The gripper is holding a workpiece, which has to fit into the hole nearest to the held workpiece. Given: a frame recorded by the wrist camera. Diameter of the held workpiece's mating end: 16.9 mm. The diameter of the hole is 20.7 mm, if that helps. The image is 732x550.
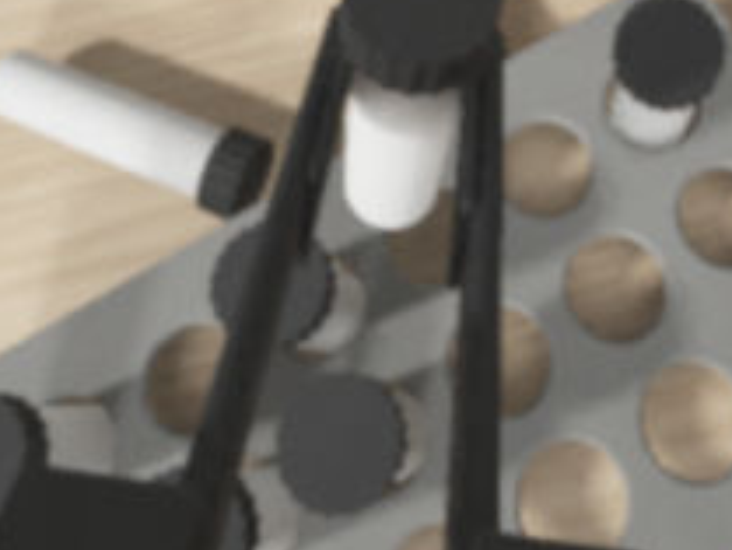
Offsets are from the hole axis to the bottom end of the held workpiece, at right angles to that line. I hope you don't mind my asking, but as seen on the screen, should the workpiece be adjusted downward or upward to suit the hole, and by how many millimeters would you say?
Downward, 3.5 mm
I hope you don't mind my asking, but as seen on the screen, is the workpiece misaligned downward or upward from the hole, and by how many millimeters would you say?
Upward, 3.5 mm
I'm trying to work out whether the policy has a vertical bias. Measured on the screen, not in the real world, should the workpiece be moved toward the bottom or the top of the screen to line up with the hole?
Bottom
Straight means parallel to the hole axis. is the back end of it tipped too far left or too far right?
right
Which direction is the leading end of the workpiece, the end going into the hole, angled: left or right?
left
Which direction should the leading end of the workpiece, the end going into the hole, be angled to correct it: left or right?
right
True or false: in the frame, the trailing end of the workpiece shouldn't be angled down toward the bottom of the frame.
False
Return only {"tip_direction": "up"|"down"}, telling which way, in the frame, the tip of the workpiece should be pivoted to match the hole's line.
{"tip_direction": "up"}
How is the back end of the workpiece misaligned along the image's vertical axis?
Tilted up
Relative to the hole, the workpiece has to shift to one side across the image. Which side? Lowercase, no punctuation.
right
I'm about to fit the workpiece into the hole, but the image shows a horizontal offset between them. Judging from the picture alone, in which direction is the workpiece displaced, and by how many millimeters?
Left, 3.6 mm.
